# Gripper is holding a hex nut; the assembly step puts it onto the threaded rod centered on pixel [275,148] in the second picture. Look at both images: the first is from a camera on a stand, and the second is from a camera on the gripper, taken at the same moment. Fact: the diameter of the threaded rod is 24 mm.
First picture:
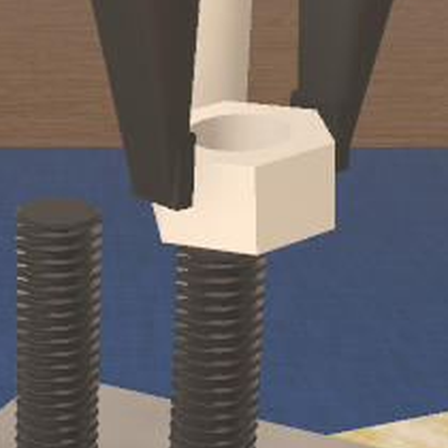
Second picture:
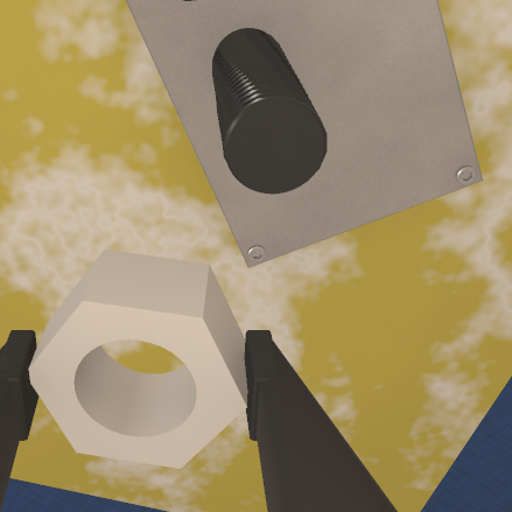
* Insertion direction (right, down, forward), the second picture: [0.02, -0.48, 0.88]
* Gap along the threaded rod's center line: 2.2 cm
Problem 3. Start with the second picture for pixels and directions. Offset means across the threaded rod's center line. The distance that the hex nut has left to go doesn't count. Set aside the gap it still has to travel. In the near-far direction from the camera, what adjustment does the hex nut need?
Move it nearer the camera.
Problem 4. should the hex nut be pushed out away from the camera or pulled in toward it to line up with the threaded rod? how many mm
pulled in toward the camera, 32 mm
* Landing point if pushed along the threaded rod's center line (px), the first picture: (237, 307)
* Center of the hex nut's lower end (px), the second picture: (149, 330)
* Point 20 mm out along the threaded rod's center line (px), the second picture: (287, 183)
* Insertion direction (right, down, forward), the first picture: [-0.01, 0.94, 0.33]
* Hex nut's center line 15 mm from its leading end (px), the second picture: (139, 373)
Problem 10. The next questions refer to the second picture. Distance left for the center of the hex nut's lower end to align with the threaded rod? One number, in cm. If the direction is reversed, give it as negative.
-3.1
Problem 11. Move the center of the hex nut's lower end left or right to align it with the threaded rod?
Right
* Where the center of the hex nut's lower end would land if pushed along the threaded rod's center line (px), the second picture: (153, 279)
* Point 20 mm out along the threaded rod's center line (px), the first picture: (225, 166)
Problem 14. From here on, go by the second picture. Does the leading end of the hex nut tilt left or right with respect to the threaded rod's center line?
Right
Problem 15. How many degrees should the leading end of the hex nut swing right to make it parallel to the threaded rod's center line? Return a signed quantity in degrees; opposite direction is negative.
-5
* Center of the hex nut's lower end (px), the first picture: (241, 216)
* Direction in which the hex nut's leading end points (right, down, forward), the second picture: [0.11, -0.47, 0.87]
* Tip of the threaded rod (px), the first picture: (221, 240)
